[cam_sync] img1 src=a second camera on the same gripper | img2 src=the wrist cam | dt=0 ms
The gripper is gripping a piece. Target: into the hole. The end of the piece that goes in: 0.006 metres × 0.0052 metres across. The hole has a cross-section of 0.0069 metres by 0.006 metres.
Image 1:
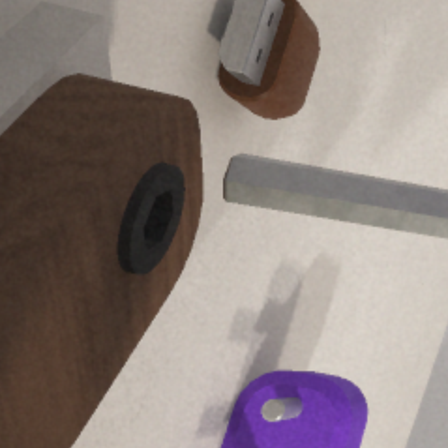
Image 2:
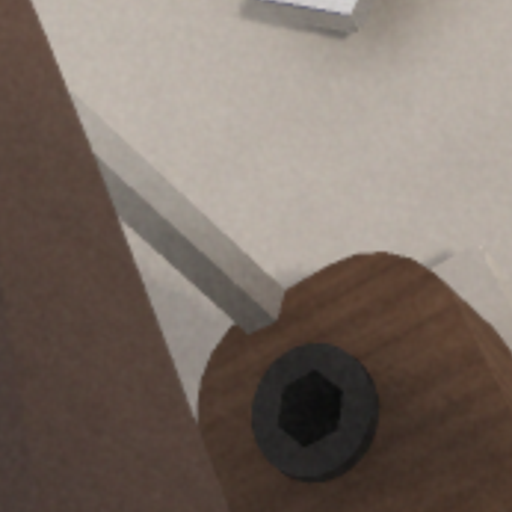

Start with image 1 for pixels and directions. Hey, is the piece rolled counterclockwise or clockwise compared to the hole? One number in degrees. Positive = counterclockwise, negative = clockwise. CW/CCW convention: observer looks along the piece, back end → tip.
-5

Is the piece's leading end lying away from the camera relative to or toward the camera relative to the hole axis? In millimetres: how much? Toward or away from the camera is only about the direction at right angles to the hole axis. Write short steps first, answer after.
Image 1: tip at (230, 176), hole at (158, 219)
Image 2: tip at (259, 305), hole at (310, 408)
Let g be the gap along the axis, d the offset away from image 1's camera, and s the offset downward in image 1
s ≈ -6.1 mm
In image 1 it looks 5.4 mm out along the axis: 0.94 g + 0.34 d + 0.01 s = 5.4
In image 2 it looks -4.3 mm across the axis (down is positive): -0.97 d - 0.24 s = -4.3
Solving: g = 3.7 mm, d = 5.9 mm
Answer: away, 5.9 mm

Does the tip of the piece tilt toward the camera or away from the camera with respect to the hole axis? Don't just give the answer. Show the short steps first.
If it were straight, the piece would be seen about 73° from end-on
It's seen about 76° from end-on
Its back end leans 76 - 73 = 3° away from the camera, so its tip points toward the camera
Answer: toward

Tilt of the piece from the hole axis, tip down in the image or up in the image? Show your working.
Tip at (230, 176)
20 mm back along its center line: (413, 208)
If it were straight, that would be at (410, 216)
The difference has a component of 9.4 px up in the image
At about 8.76 px/mm, that's 9.4 / 8.76 = 1.1 mm
Its back end leans asin(1.1 / 20) = 3° that way, so its tip points down in the image
Answer: down
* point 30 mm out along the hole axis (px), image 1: (447, 281)
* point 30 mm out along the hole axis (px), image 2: (105, 241)
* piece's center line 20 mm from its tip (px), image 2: (126, 183)
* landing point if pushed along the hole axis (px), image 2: (281, 324)
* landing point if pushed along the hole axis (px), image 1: (196, 168)

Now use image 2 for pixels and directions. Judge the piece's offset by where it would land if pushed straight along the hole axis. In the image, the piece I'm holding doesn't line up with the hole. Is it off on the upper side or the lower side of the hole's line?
upper

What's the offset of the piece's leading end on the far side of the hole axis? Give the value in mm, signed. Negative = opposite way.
7.5
